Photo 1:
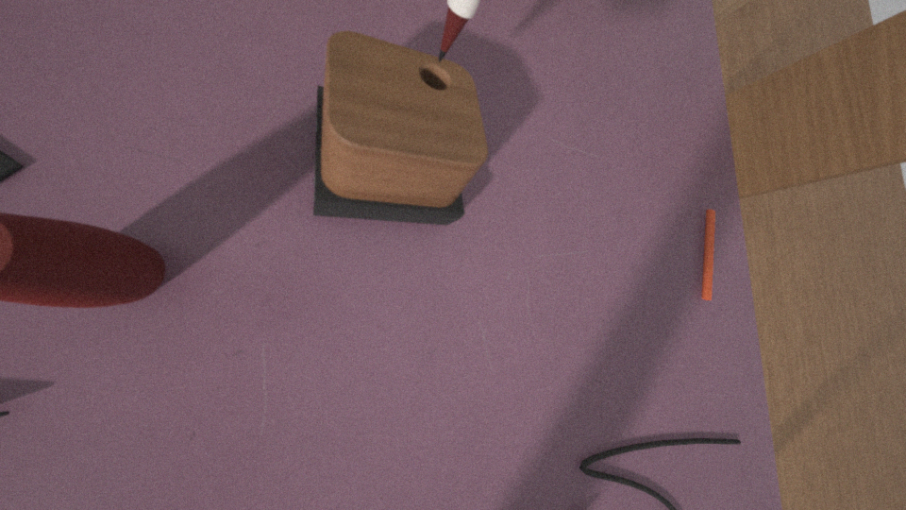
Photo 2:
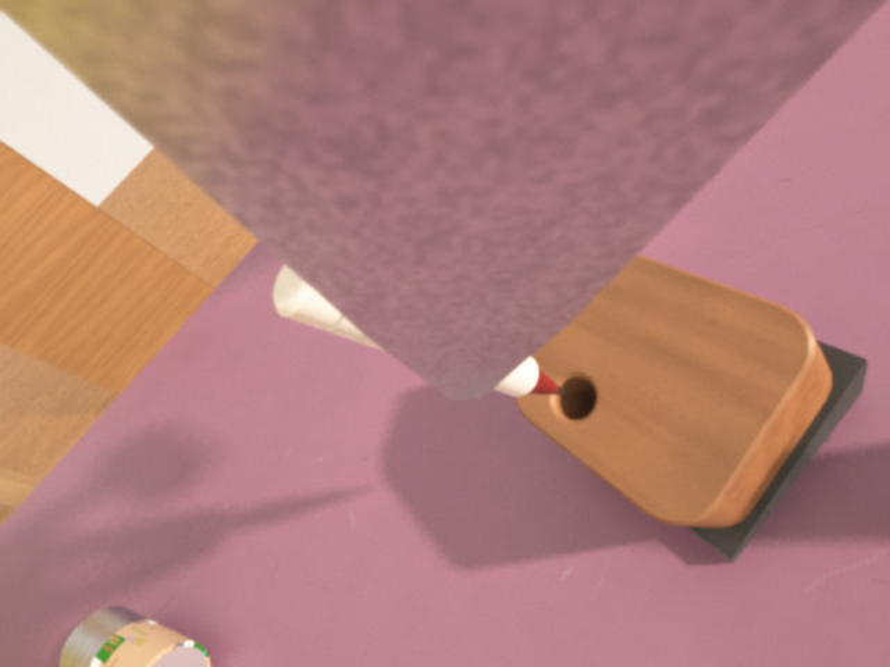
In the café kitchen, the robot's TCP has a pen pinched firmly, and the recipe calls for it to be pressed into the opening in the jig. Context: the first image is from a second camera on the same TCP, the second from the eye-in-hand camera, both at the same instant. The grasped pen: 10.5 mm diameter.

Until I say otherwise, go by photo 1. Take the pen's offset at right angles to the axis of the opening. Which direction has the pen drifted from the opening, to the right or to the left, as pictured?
It has drifted to the left.
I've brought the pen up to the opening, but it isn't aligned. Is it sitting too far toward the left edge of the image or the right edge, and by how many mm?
The left edge, 0.9 mm
